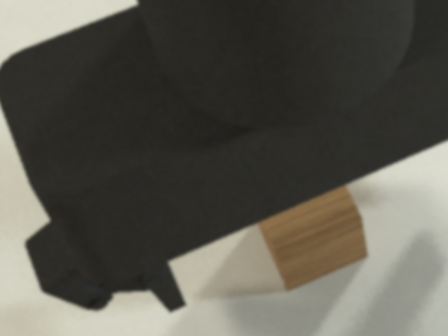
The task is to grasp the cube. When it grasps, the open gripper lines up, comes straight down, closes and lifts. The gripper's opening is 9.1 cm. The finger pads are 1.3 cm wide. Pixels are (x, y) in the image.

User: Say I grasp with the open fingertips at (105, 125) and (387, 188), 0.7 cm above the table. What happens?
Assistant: A finger catches its edge, and pushes it aside.
